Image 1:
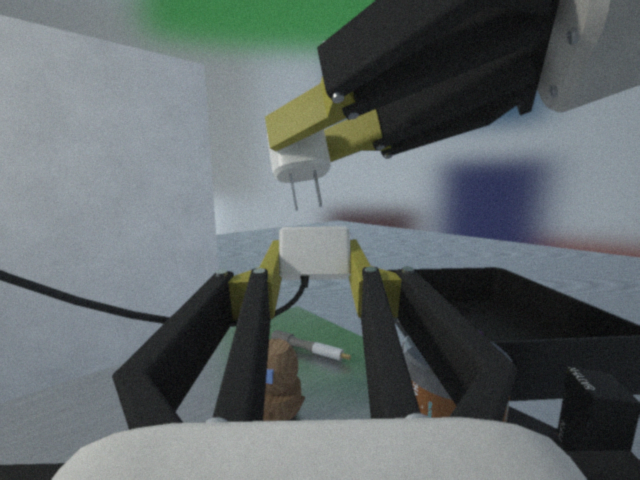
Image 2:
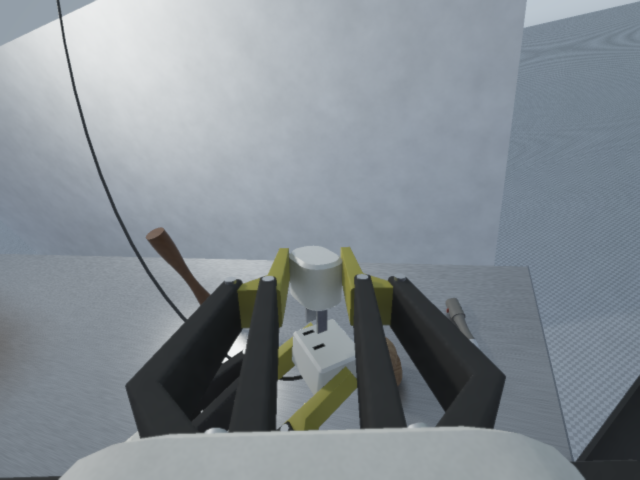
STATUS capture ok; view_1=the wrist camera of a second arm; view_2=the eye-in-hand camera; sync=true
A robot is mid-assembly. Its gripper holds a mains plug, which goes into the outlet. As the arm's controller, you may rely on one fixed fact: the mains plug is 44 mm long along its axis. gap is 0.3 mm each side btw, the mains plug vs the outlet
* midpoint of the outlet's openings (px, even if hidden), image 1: (304, 230)
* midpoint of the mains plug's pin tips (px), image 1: (308, 207)
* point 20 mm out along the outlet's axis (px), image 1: (304, 193)
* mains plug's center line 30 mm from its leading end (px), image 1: (299, 154)
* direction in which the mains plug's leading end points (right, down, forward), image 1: [0.17, 0.97, -0.18]
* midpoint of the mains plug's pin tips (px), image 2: (316, 326)
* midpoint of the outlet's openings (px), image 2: (313, 339)
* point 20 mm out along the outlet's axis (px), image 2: (316, 313)
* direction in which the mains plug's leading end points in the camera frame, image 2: [0.01, 0.94, 0.34]
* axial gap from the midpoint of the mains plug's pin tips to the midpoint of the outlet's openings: 12.2 mm
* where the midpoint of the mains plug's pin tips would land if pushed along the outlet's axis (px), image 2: (314, 342)
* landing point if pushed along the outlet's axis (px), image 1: (308, 229)
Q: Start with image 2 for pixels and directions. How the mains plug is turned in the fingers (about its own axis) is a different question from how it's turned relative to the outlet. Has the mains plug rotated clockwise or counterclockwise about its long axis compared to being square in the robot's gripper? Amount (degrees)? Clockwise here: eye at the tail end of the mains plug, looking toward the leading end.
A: counterclockwise, 30°
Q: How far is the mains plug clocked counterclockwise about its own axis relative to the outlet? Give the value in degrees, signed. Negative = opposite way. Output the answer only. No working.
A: 1
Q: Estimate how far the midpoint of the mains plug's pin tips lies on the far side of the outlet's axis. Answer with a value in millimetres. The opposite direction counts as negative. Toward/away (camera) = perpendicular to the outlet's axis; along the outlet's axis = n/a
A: -2.1
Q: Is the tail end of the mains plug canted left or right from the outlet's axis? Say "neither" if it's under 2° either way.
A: left
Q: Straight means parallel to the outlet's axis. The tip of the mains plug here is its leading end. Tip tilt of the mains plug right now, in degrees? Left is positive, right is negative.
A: -5°
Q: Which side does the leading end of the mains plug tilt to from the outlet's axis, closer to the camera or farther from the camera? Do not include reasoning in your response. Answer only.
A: closer
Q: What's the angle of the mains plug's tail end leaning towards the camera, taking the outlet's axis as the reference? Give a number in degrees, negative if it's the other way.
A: -8
